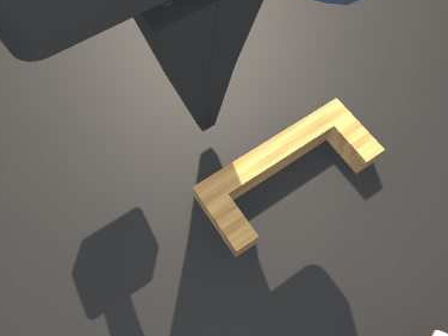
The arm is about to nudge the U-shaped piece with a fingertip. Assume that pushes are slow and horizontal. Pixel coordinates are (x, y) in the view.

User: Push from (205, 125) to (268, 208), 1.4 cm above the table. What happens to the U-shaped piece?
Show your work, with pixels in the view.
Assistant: In the view, it goes mostly down.
The center of mass is at (281, 165).
The push's line passes left of the center of mass.
Pushing down, left of the center of mass, turns it counterclockwise.
Answer: It slides, and turns counterclockwise by about 30° (seen from above).
